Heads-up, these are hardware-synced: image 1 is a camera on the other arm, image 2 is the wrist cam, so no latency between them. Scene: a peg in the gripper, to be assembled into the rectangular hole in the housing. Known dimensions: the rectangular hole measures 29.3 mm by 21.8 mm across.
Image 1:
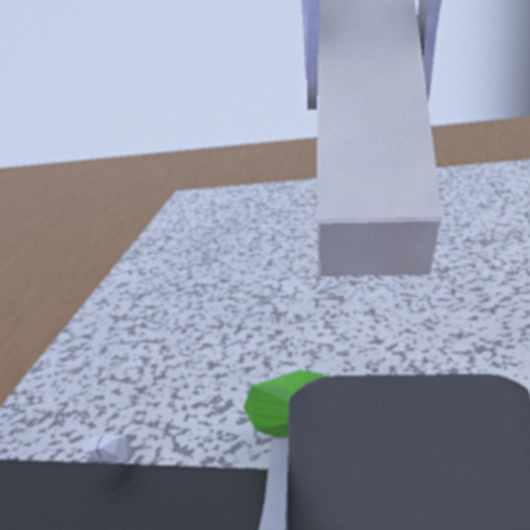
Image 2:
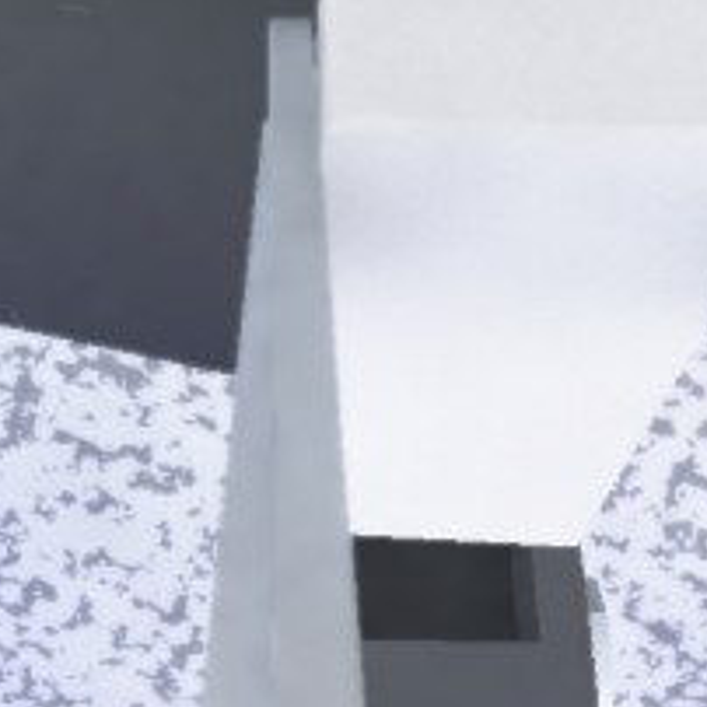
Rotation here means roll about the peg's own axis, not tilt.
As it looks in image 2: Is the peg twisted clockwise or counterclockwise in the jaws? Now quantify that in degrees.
clockwise, 3 degrees
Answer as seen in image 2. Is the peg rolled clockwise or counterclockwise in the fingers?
clockwise
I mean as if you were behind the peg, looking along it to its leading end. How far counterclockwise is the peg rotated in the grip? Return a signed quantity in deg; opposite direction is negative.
-3
